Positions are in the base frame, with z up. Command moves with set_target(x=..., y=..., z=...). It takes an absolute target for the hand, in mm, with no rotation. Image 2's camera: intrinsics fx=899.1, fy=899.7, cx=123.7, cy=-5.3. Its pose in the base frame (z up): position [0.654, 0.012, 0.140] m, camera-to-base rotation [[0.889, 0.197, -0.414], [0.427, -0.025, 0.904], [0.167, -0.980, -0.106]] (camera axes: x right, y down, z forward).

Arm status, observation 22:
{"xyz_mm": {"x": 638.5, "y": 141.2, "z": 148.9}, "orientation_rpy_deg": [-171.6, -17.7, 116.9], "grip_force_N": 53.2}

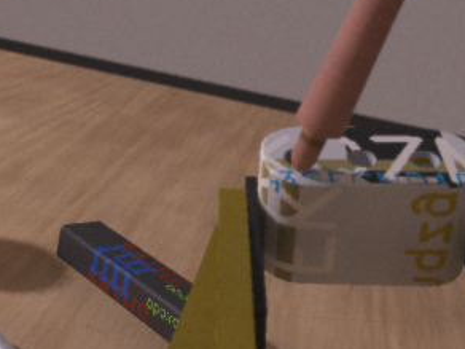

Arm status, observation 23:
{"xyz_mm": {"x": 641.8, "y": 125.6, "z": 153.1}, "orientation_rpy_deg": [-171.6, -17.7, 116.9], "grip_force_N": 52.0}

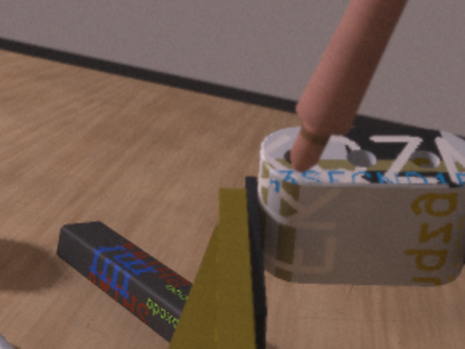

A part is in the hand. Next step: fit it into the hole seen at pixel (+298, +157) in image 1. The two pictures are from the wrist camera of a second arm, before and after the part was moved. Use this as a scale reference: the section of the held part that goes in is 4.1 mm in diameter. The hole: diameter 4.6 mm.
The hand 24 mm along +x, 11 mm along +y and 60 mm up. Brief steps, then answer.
Now at {"x": 641.8, "y": 125.6, "z": 153.1}
Move by {"x": 24.0, "y": 11.0, "z": 60.0}
x: 641.8 + 24.0 = 665.8
y: 125.6 + 11.0 = 136.6
z: 153.1 + 60.0 = 213.1
Answer: set_target(x=665.8, y=136.6, z=213.1)
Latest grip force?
52.0 N
